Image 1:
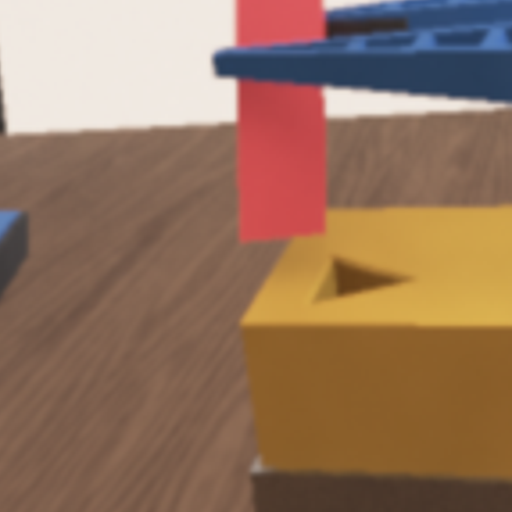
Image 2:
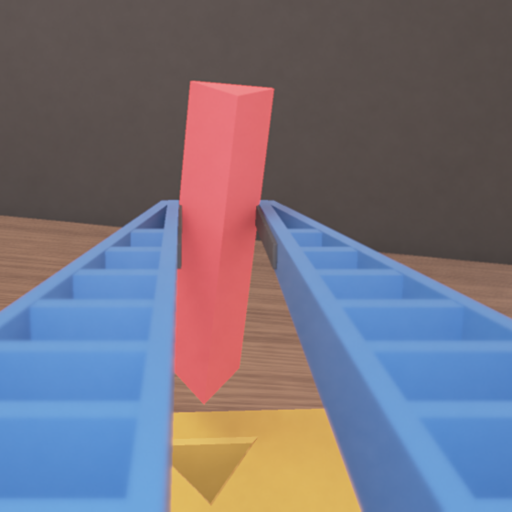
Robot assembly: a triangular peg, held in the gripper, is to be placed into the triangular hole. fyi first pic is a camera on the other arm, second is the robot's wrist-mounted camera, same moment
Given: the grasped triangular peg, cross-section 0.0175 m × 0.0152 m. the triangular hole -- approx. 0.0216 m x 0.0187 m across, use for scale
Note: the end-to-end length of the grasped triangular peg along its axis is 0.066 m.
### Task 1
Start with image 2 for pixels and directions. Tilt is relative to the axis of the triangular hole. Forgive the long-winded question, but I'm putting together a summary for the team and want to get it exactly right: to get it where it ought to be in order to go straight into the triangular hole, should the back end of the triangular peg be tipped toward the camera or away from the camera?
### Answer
Away
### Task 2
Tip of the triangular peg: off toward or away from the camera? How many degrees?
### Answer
Away, 4°
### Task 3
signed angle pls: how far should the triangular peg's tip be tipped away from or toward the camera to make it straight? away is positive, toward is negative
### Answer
-4°
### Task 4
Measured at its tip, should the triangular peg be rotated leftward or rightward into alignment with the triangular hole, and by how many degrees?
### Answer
Rightward, 5°
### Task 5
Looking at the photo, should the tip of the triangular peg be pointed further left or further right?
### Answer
It should be pointed further right.
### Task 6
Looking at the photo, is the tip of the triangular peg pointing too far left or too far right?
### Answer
It's pointing too far left.
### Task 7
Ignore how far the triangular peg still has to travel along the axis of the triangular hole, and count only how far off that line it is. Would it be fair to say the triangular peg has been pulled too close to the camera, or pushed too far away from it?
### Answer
pushed
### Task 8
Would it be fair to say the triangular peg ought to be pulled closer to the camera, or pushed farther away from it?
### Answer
pulled
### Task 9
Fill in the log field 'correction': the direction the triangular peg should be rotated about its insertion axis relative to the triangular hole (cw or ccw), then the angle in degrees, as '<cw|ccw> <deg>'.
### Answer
ccw 3
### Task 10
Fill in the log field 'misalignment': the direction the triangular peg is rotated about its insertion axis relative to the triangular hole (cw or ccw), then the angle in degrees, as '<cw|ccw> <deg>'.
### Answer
cw 3
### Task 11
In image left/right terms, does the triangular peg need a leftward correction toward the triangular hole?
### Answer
No
